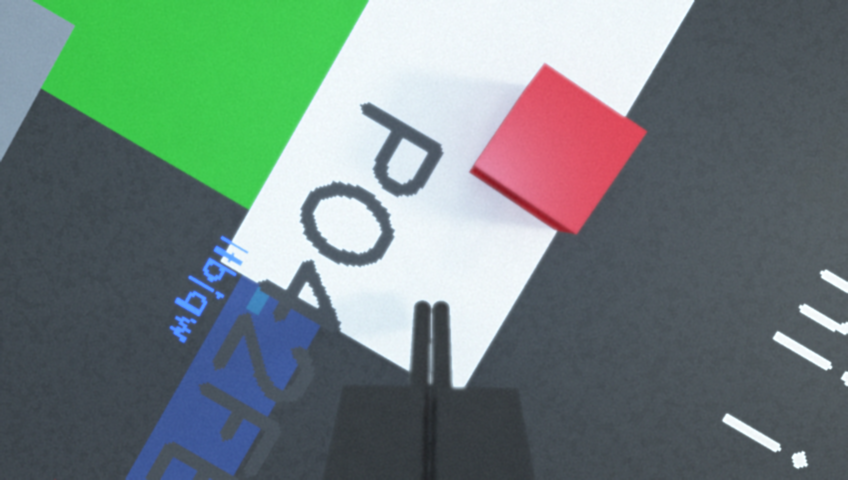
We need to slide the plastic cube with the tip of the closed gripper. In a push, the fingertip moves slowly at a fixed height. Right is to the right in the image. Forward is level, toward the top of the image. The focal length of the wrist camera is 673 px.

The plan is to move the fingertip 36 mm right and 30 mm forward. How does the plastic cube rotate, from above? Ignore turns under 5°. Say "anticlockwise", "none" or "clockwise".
anticlockwise
